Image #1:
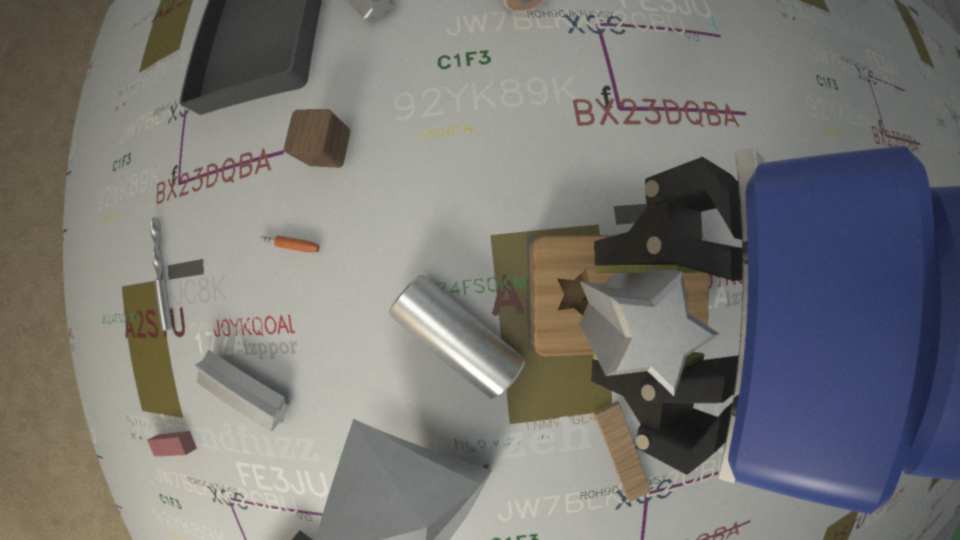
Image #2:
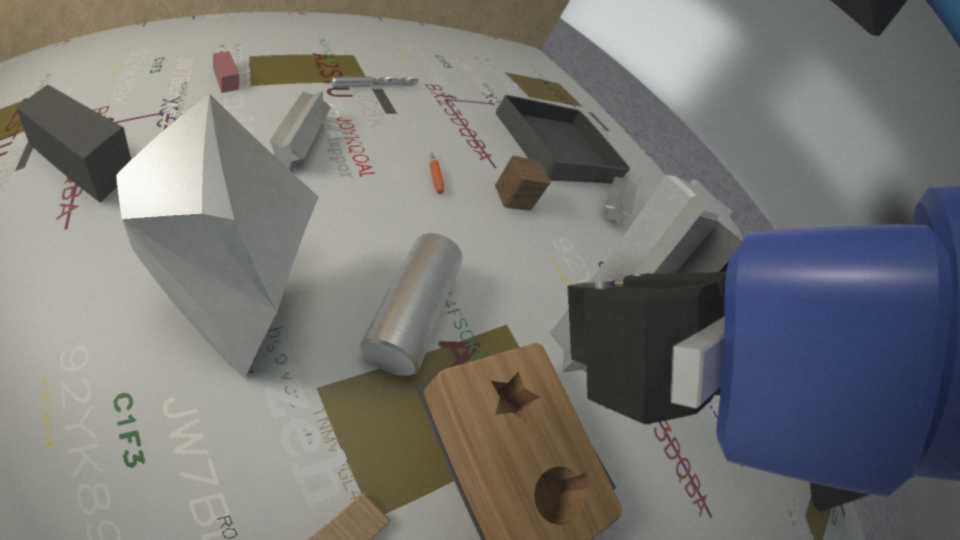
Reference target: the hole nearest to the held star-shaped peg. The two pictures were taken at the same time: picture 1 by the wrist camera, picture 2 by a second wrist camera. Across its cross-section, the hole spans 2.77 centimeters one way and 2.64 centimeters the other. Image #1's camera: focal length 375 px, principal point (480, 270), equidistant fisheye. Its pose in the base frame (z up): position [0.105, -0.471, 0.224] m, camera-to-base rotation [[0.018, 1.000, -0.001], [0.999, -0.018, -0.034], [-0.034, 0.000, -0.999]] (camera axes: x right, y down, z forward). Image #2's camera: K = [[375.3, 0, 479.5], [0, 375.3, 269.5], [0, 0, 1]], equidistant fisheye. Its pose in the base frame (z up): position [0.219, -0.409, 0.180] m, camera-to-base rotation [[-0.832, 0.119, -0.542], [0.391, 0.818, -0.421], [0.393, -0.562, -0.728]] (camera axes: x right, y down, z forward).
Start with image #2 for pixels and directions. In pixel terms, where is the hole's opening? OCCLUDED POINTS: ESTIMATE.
(514, 397)
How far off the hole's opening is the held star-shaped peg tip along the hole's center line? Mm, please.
52.8 mm
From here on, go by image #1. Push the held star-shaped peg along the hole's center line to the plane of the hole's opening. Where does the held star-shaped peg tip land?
(578, 294)
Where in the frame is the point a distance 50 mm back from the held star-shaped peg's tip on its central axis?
(636, 320)
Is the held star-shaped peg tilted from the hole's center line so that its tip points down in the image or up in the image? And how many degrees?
Up, 1°
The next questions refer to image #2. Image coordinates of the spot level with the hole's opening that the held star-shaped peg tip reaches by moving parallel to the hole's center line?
(514, 397)
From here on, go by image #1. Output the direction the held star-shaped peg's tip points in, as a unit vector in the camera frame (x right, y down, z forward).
[0.18, -0.01, 0.98]
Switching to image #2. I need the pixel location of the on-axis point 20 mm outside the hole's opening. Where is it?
(535, 383)
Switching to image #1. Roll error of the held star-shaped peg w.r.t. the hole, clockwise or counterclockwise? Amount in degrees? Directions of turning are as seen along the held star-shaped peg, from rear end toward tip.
Clockwise, 1°
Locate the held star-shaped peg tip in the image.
(607, 302)
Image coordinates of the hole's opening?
(578, 294)
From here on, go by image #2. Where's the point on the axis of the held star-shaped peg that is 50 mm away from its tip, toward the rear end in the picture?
(662, 262)
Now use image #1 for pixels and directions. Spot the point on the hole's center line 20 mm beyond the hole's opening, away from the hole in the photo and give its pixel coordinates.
(587, 296)
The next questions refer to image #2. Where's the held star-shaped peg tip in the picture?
(580, 354)
